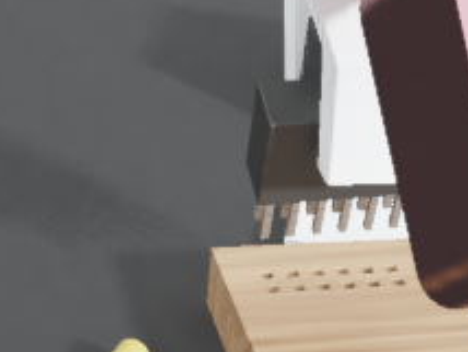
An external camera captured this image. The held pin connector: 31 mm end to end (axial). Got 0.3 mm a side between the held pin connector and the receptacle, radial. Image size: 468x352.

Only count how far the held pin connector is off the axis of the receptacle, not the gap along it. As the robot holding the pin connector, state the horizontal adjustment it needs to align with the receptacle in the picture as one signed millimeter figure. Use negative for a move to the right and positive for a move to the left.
-3 mm

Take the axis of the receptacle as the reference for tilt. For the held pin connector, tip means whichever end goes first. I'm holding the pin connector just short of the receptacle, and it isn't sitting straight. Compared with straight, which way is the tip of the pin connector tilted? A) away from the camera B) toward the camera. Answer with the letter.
A

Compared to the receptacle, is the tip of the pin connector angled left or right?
Left.

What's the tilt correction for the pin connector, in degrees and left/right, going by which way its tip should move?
3° right

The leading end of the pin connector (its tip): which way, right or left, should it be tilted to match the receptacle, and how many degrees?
Right, 3°

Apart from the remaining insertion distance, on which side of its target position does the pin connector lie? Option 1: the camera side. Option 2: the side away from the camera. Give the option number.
2
